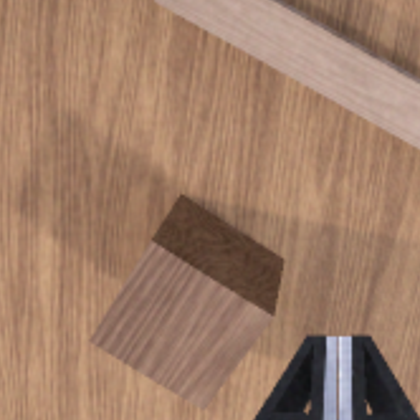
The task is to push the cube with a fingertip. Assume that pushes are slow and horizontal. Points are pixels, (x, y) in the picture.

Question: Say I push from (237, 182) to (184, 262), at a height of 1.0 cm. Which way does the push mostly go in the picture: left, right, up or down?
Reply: down

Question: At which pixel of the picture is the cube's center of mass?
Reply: (191, 299)

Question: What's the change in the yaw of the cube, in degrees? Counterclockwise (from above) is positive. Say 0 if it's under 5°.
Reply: 35
